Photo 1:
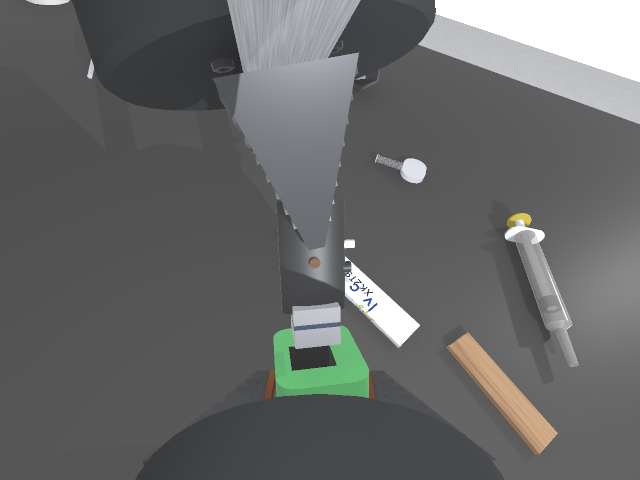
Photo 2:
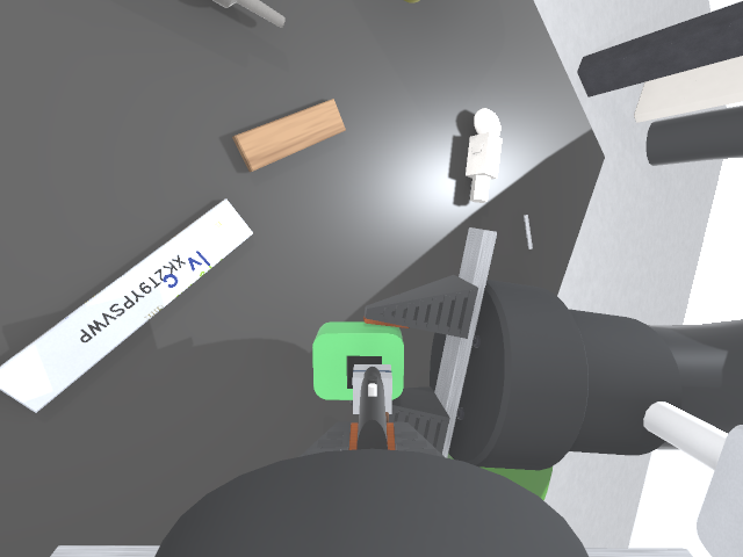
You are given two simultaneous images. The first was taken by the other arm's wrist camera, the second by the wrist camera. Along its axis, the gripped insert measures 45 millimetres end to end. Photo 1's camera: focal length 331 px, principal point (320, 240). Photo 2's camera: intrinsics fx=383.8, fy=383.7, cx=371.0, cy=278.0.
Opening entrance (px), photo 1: (311, 355)
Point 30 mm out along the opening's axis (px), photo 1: (308, 273)
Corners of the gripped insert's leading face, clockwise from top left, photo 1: (292, 328), (331, 324), (339, 344), (296, 349)
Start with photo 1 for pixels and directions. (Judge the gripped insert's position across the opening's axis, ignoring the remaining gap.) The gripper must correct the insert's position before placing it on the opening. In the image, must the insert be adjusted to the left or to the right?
To the left
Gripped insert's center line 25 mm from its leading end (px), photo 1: (312, 263)
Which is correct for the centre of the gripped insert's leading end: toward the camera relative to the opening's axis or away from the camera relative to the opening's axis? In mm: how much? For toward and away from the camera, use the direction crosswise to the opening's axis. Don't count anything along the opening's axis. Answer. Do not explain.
Toward, 3.3 mm
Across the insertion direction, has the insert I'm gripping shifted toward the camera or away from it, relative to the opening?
It has shifted toward the camera.
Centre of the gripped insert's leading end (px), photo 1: (314, 335)
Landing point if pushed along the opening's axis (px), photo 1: (315, 360)
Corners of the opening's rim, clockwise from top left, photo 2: (346, 355), (382, 356), (381, 388), (346, 388)
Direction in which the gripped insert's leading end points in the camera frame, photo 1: [0.02, 0.98, 0.21]
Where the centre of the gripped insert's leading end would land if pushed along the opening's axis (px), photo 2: (372, 370)
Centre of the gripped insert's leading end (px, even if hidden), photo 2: (372, 380)
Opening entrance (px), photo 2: (364, 372)
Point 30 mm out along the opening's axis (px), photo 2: (362, 410)
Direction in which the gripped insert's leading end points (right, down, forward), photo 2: [0.00, -0.19, 0.98]
